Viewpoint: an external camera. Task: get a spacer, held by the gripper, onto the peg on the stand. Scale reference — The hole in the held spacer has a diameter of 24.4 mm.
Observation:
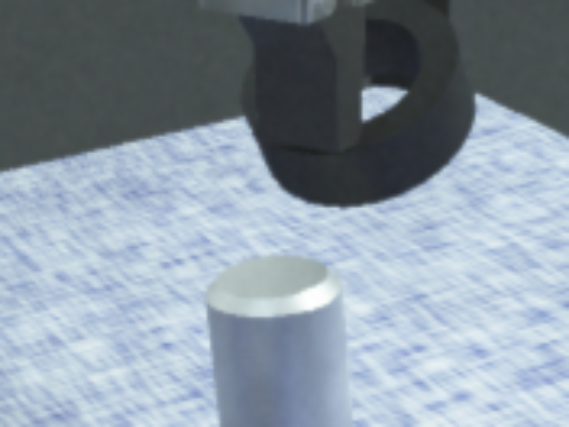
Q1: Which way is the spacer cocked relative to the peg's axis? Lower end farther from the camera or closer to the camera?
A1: farther
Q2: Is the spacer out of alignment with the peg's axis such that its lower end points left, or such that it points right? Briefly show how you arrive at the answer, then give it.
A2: Lower end at (369, 126)
10 mm back along its center line: (353, 83)
If it were straight, that would be at (365, 68)
The difference has a component of 13.7 px left
At about 6.13 px/mm, that's 13.7 / 6.13 = 2.2 mm
Its rear end leans asin(2.2 / 10) = 13° that way, so its lower end points right
=> right
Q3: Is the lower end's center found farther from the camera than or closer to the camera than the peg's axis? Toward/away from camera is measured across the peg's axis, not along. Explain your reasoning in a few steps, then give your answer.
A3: Lower end at (369, 126), peg at (272, 276)
Gap along the axis ≈ 11.5 mm
Pushed straight on, it lands at (373, 191)
Its miss has a component of 76.1 px farther from the camera
Scale that way ≈ 2.27 px/mm
Offset = 76.1 / 2.27 = 33.5 mm
=> farther
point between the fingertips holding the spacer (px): (365, 111)
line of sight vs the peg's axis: 68 degrees
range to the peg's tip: 33.0 cm
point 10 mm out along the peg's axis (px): (266, 216)
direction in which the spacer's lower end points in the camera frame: [0.29, 0.60, 0.74]
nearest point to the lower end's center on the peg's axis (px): (265, 207)
